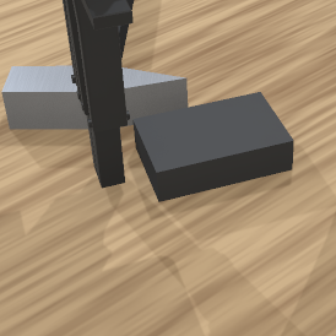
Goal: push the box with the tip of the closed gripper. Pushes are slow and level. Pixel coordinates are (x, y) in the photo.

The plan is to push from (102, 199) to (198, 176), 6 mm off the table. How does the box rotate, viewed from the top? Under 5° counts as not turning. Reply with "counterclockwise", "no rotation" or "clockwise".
counterclockwise

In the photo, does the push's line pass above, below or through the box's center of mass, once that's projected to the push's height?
Below it

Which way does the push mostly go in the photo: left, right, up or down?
right
